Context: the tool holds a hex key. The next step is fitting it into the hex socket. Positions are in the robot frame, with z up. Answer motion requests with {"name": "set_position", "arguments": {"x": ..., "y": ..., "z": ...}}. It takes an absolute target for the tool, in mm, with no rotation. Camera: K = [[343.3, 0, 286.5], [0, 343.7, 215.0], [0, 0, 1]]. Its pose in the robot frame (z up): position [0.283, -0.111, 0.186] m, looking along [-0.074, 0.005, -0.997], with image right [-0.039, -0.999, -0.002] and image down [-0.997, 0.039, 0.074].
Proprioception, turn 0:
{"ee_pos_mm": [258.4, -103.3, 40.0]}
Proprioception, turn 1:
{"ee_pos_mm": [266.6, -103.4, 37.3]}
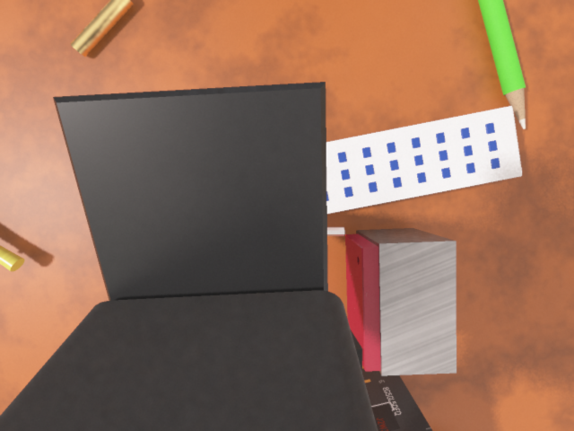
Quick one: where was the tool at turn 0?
[258.4, -103.3, 40.0]
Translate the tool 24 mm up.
{"name": "set_position", "arguments": {"x": 266.6, "y": -103.4, "z": 61.3}}
